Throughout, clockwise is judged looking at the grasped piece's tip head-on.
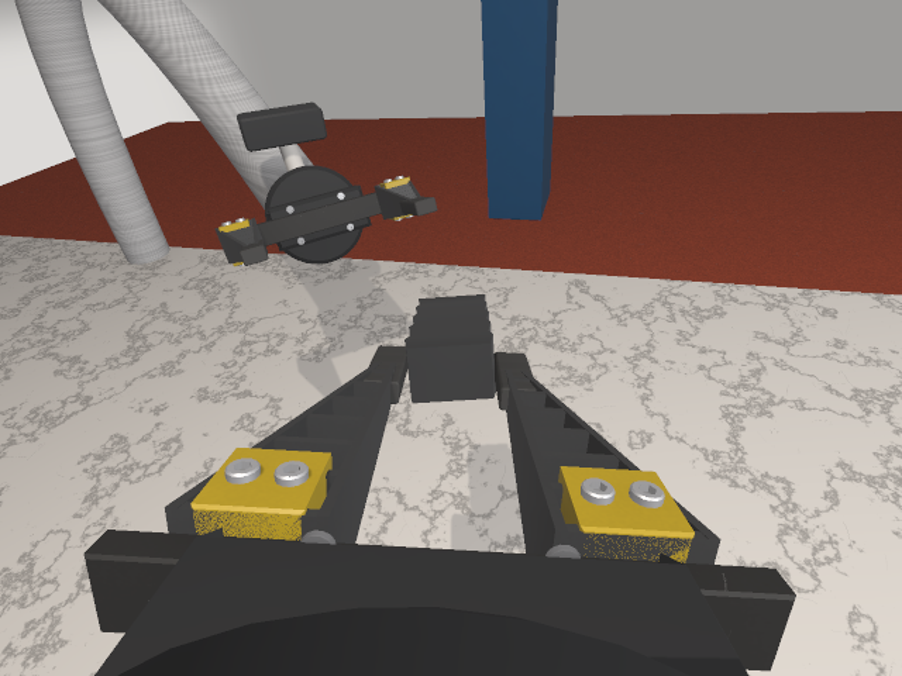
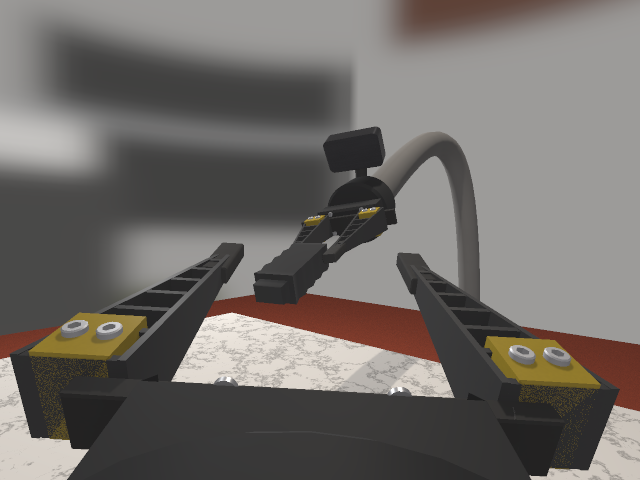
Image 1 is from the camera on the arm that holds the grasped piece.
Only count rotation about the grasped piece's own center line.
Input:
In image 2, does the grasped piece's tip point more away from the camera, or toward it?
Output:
Toward
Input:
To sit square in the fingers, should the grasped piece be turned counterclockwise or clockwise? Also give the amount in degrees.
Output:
Counterclockwise, 7°
